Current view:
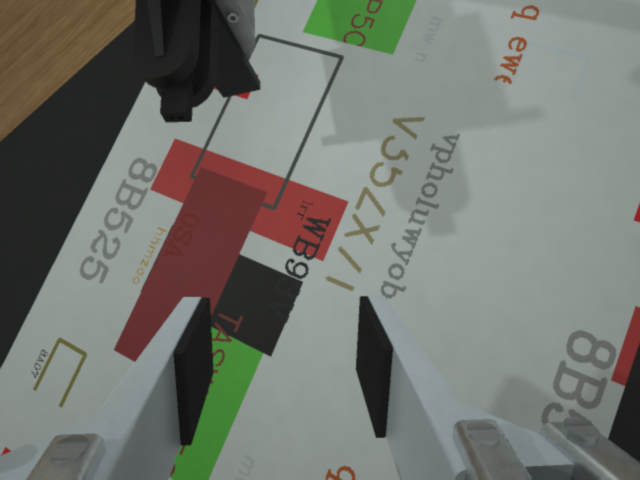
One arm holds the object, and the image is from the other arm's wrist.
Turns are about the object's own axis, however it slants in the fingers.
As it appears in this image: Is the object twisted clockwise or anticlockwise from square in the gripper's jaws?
Clockwise
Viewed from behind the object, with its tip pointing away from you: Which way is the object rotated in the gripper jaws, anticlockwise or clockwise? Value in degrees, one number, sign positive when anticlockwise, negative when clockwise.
15
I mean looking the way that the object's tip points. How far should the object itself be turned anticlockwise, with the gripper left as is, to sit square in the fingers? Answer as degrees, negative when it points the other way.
-15
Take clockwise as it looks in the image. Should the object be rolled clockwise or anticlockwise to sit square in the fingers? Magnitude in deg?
Anticlockwise, 15°
